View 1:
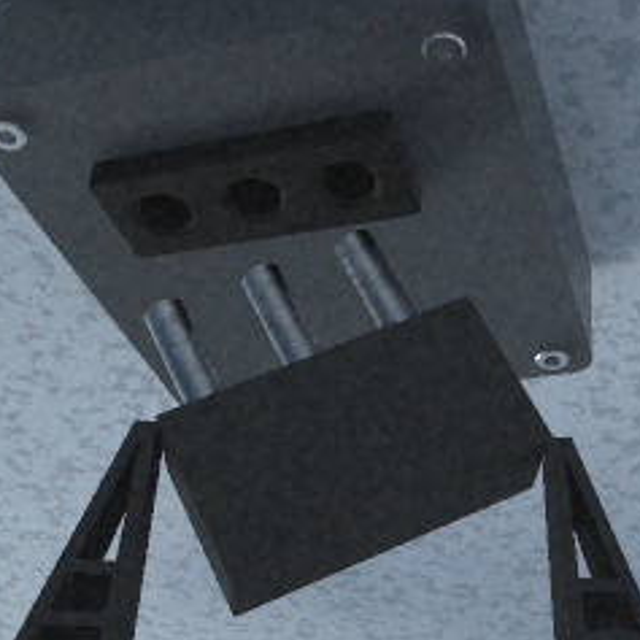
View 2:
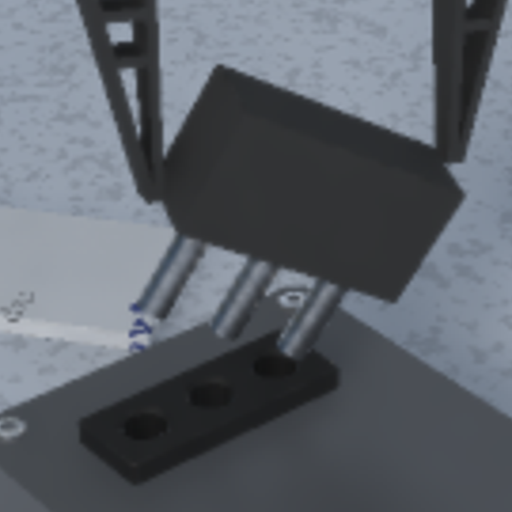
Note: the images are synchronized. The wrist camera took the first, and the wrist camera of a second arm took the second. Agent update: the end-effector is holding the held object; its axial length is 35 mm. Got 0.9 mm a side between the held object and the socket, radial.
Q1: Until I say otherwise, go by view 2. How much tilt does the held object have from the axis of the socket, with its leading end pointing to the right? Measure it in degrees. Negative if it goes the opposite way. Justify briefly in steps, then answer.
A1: Leading end at (223, 329)
30 mm back along its center line: (326, 160)
If it were straight, that would be at (215, 142)
The difference has a component of 111.6 px to the right
At about 7.38 px/mm, that's 111.6 / 7.38 = 15.1 mm
Its back end leans asin(15.1 / 30) = 30° that way, so its leading end points to the left
Final answer: -30

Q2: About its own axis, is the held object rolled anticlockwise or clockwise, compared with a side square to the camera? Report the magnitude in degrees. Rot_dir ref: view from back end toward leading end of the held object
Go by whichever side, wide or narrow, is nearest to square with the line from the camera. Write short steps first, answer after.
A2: Across its leading end, its midline runs from (138, 305) to (303, 353)
Square to the camera, that would run from (138, 277) to (306, 381)
So it's rolled about 33° anticlockwise
Final answer: 33° anticlockwise

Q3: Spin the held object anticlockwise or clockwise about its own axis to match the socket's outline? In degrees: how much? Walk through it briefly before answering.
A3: Across its leading end, its midline runs from (138, 305) to (303, 353)
Matched to the socket, that would run from (152, 326) to (288, 332)
So it's rolled about 20° clockwise
Final answer: 20° anticlockwise

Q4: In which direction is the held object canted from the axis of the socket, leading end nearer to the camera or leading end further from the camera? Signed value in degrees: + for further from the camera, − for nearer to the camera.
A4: -4

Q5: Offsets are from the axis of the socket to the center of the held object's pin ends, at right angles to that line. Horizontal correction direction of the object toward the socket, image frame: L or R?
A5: L
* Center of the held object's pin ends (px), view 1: (260, 276)
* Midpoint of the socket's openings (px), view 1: (253, 201)
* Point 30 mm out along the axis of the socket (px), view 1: (220, 408)
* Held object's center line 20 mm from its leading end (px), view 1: (332, 414)
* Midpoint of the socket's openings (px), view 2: (211, 392)
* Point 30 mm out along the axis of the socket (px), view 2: (202, 214)
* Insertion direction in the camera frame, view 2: [-0.01, 0.78, 0.63]
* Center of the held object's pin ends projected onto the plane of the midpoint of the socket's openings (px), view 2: (225, 391)
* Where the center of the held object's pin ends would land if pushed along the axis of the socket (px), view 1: (271, 206)

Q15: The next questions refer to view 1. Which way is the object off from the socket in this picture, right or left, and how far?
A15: Right, 2.2 mm
